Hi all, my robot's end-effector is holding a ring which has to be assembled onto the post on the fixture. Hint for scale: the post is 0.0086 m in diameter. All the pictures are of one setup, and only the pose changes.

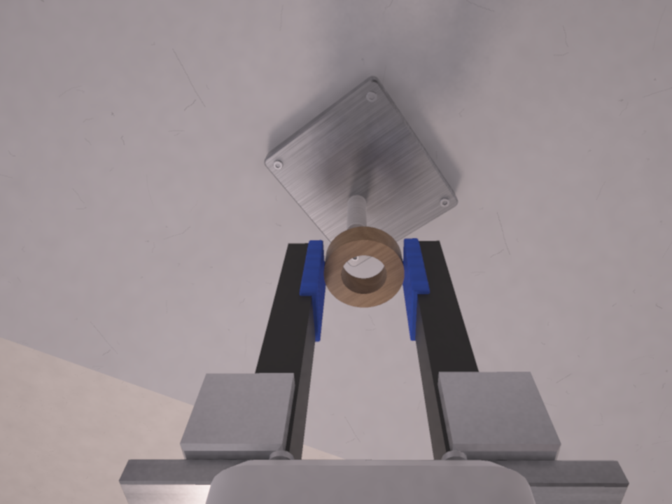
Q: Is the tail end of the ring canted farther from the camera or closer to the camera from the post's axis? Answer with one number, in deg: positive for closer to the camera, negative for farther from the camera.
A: 0
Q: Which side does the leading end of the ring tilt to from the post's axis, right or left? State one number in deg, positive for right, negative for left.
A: 0
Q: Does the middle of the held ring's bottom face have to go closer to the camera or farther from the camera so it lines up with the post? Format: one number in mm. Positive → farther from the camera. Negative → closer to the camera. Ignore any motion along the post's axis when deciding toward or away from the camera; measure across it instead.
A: -8
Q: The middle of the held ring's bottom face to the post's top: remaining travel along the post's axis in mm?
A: 9 mm

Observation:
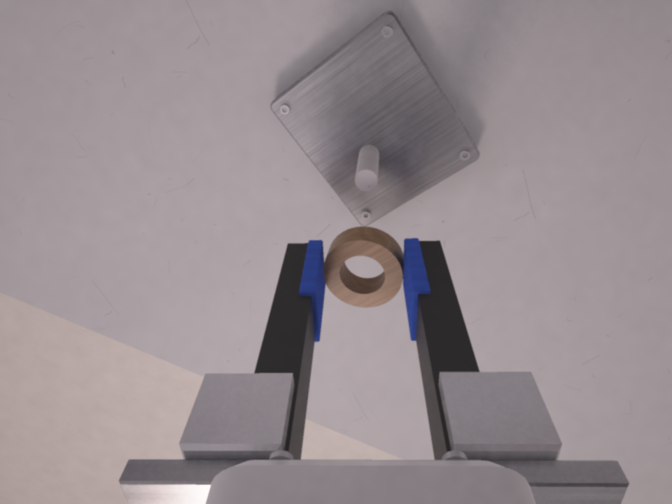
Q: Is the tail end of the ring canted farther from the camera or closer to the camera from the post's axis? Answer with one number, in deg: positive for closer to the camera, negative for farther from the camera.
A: -1
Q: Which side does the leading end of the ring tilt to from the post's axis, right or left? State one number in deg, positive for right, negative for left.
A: 4
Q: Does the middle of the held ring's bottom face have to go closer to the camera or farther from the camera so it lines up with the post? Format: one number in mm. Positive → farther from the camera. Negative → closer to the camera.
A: -32
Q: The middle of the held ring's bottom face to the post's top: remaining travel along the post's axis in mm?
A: 5 mm

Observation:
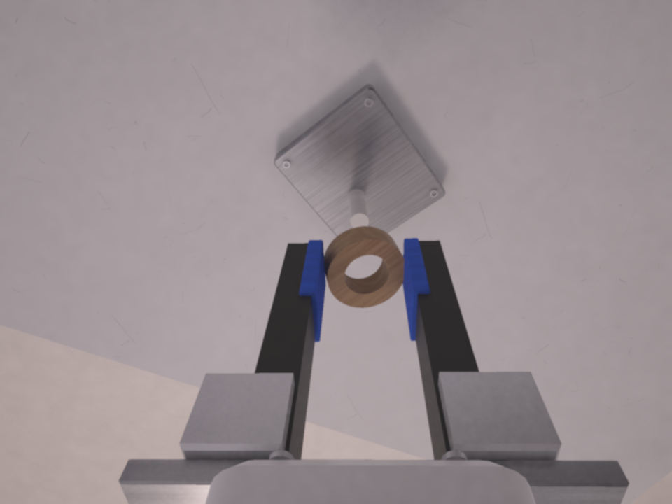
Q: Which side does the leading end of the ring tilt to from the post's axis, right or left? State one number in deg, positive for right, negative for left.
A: -8
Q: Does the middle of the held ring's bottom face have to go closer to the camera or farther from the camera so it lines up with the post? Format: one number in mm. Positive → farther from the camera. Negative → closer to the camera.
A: 2
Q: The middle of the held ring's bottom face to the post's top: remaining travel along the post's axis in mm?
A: 37 mm

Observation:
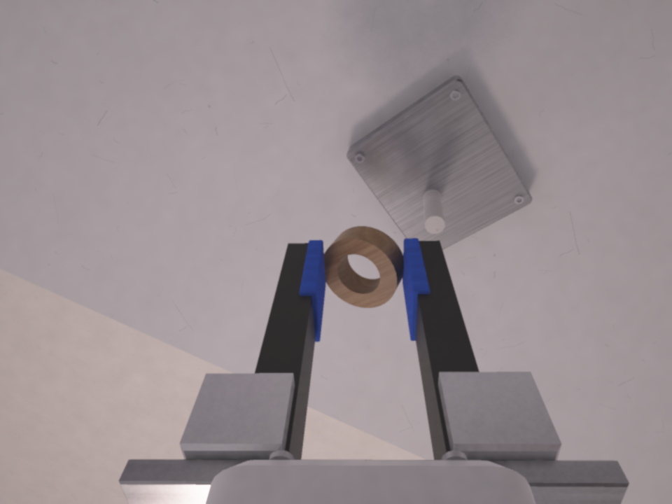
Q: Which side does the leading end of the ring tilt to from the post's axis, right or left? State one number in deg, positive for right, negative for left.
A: 15
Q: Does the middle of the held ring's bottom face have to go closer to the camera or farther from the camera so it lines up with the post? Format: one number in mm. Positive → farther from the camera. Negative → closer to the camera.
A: -5
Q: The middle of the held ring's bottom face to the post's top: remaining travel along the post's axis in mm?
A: 23 mm

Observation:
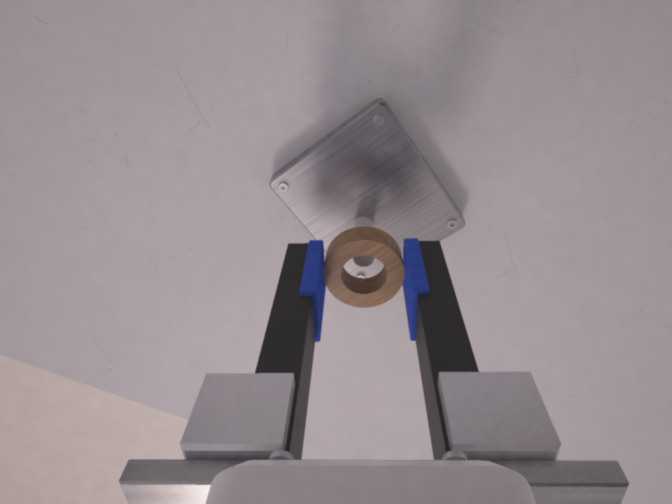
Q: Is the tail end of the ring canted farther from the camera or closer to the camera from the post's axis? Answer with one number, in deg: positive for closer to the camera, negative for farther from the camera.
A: 0
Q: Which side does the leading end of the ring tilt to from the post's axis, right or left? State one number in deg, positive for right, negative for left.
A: 0
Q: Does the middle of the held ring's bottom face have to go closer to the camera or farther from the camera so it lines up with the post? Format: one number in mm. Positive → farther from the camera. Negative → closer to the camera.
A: 0
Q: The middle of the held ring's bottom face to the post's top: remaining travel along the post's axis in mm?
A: 2 mm

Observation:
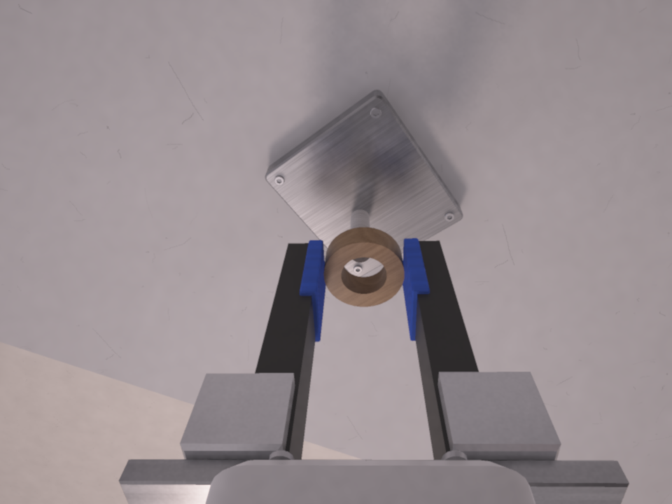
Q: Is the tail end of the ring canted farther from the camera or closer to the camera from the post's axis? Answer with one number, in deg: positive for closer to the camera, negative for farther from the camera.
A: 0
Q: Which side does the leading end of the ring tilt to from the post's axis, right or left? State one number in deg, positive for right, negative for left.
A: 0
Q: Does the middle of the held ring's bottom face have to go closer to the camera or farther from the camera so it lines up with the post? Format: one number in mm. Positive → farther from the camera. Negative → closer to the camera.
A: -1
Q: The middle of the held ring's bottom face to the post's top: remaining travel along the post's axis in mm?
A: 2 mm

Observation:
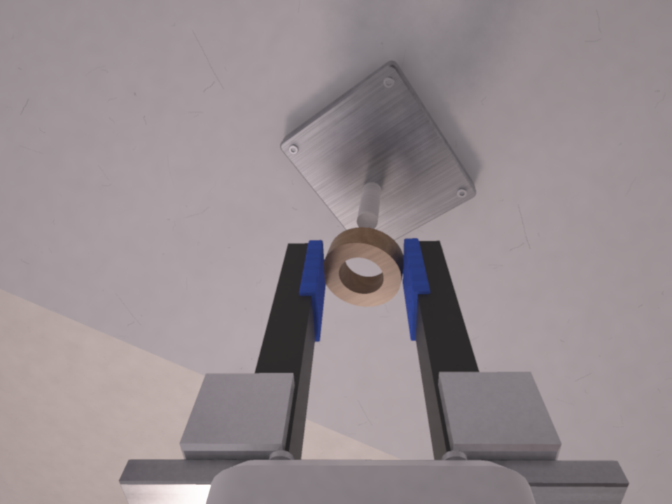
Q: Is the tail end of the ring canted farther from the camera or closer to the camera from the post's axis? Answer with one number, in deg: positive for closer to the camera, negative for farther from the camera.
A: -3
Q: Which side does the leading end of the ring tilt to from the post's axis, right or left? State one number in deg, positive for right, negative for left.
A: 5
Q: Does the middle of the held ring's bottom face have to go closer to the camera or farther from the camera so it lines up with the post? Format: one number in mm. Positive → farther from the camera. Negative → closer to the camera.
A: -11
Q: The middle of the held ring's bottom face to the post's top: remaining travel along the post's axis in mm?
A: 10 mm

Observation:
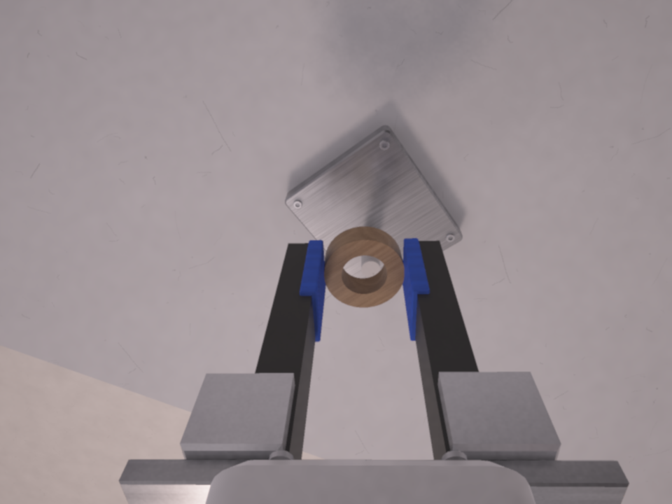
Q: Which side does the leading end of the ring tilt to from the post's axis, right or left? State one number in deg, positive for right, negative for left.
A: -2
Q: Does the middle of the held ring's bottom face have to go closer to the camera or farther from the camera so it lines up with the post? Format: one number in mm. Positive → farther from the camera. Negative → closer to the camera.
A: 16
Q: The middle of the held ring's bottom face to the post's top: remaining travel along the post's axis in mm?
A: 18 mm
